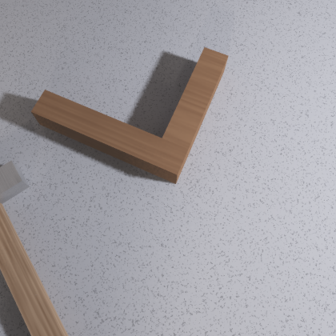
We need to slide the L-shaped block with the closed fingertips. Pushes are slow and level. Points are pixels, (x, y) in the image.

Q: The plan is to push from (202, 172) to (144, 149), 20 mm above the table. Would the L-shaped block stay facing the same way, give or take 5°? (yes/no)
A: no
